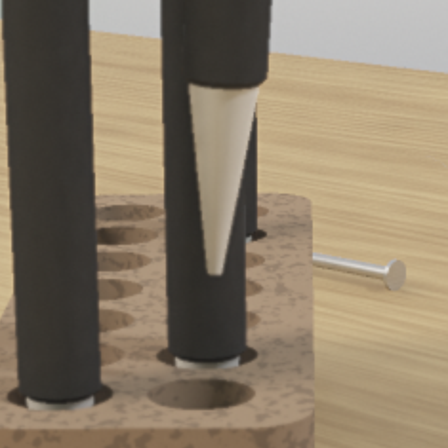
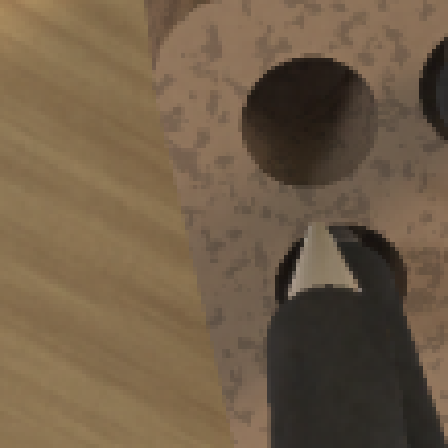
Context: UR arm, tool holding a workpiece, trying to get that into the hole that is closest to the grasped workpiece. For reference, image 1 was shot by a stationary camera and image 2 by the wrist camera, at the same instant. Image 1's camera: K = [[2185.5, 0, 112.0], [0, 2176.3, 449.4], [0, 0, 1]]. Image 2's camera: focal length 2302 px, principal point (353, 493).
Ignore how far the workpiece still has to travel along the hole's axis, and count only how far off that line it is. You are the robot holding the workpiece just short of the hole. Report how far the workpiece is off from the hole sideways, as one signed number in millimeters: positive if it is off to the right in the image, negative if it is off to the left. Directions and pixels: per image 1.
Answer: +2 mm

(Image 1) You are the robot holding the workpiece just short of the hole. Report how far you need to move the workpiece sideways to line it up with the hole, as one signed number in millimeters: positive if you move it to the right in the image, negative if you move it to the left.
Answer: -2 mm

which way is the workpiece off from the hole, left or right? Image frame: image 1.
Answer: right

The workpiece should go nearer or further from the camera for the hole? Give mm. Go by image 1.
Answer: Nearer, 5 mm.

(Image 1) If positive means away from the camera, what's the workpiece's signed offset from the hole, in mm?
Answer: +5 mm

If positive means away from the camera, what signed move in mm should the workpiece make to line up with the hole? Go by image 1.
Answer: -5 mm

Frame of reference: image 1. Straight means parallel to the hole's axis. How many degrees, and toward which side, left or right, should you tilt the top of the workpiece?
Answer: 3.6 degrees, left

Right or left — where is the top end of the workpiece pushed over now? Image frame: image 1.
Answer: It is pushed over to the right.
